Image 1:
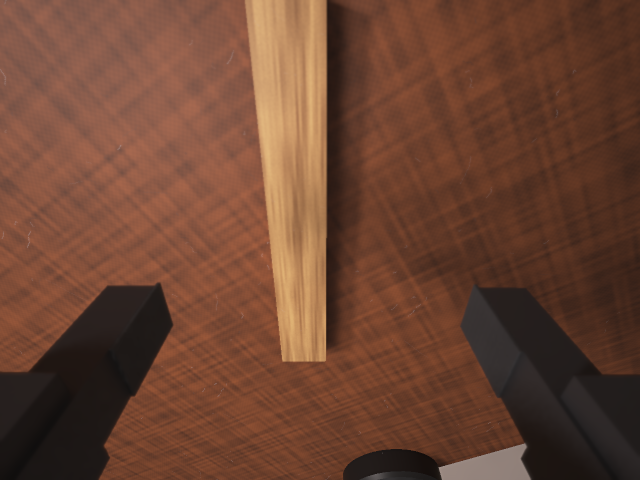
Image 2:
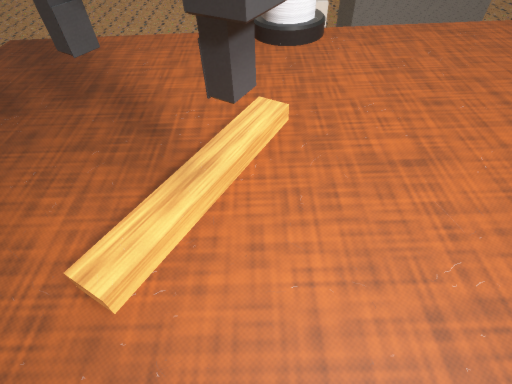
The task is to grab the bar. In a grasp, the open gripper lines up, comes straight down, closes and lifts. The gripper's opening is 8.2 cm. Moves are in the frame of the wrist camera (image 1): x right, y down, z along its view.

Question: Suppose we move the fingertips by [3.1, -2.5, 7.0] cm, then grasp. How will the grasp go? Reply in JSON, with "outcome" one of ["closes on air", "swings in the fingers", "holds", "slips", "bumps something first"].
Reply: {"outcome": "bumps something first"}
